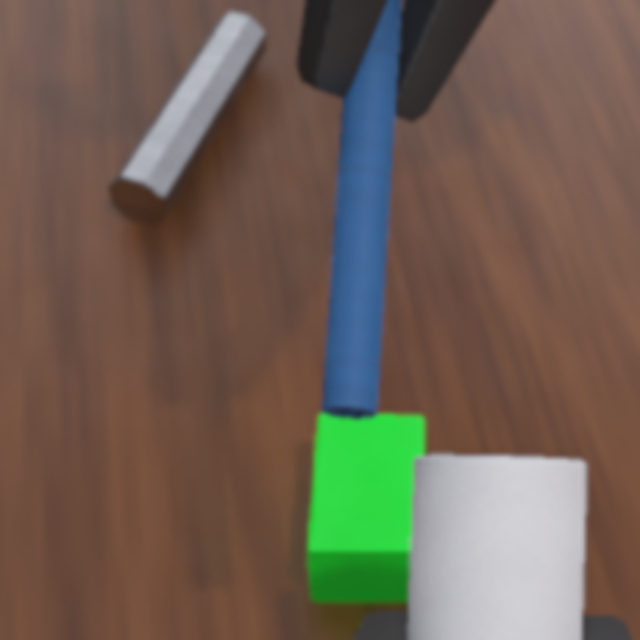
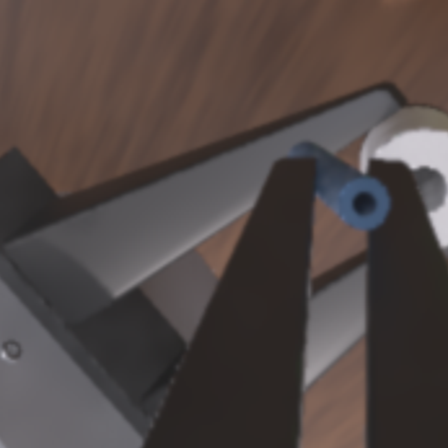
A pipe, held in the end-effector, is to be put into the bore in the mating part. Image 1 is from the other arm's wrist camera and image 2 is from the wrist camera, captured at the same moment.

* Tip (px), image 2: [306, 159]
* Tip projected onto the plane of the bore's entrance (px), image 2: [307, 155]
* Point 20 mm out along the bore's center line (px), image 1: [505, 300]

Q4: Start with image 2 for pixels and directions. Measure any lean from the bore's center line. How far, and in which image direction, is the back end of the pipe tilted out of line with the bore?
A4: 8° to the right
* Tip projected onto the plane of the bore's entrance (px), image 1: [348, 451]

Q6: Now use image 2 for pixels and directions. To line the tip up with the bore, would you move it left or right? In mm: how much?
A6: Right, 20.1 mm

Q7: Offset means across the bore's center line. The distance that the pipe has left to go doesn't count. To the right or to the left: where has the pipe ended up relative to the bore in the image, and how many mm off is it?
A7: To the left, 20.1 mm
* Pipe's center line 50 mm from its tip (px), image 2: [348, 191]

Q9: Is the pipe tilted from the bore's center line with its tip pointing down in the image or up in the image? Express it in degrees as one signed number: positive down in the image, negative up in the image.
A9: 6

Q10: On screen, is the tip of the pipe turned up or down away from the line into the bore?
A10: down
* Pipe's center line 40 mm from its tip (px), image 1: [369, 94]

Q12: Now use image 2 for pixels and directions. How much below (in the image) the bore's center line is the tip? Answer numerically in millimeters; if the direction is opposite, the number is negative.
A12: -6.6

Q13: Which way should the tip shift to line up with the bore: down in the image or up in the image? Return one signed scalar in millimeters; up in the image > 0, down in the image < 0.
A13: -6.6
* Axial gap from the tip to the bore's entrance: 4.5 mm
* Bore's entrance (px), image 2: [424, 190]
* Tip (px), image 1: [349, 413]
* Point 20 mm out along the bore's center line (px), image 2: [431, 216]
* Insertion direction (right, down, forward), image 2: [-0.10, -0.09, 0.99]
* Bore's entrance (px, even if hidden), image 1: [500, 459]

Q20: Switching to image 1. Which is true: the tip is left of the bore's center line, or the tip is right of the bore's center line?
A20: Left

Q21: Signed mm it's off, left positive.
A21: 18.2 mm
